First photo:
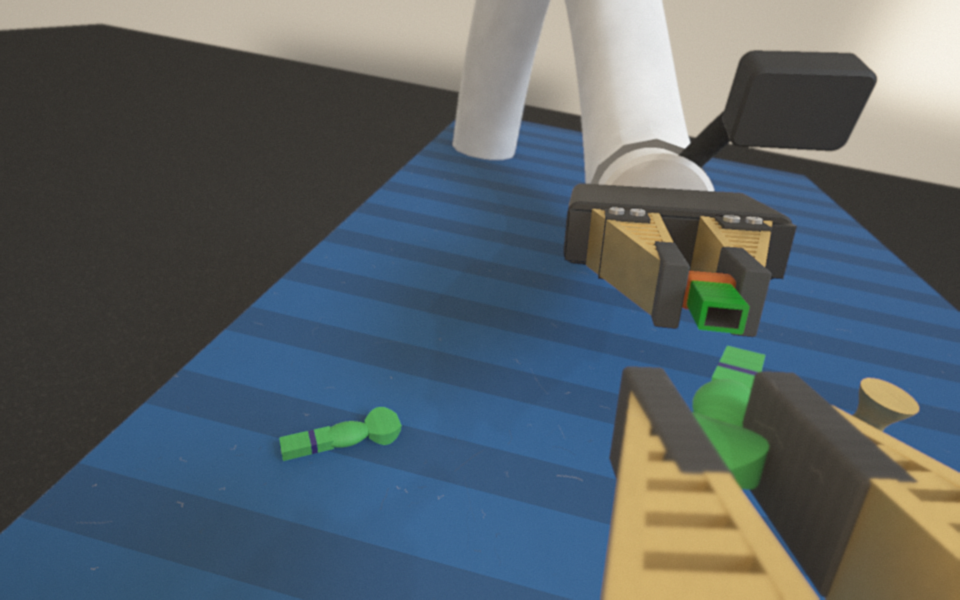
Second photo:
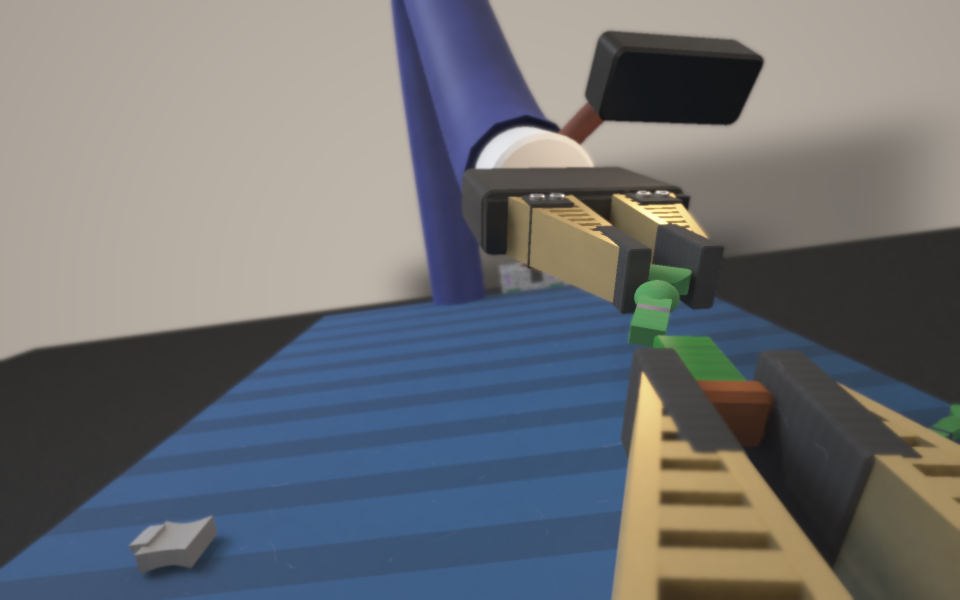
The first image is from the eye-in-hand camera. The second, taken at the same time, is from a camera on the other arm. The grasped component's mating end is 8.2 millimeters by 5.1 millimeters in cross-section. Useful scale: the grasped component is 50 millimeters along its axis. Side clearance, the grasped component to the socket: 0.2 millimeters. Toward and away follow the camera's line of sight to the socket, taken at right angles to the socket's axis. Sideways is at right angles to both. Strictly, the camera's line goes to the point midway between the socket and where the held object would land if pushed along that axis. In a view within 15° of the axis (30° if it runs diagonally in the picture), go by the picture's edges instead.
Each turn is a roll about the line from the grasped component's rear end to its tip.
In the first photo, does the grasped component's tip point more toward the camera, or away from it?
away
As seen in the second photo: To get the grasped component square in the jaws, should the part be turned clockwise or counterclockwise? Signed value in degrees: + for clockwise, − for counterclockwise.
0.5
